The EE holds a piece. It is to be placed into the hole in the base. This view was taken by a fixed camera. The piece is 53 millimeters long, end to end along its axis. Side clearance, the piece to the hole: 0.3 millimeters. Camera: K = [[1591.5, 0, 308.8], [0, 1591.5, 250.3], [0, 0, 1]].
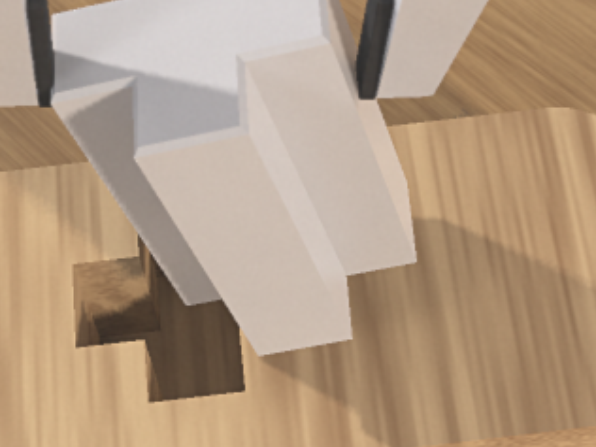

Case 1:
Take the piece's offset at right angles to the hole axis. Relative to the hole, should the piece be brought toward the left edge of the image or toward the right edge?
It should be brought toward the left edge.
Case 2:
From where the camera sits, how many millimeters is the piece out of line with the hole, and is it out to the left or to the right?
17 mm, to the right
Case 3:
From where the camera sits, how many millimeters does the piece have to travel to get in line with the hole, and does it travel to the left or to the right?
17 mm, to the left
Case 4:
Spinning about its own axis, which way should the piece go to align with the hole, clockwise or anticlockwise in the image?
It should go anticlockwise.
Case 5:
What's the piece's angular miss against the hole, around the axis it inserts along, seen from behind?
2 degrees clockwise
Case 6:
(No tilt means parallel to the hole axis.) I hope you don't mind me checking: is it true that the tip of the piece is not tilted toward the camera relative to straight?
No
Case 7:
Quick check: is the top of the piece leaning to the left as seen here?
Yes.
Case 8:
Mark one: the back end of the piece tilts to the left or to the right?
left
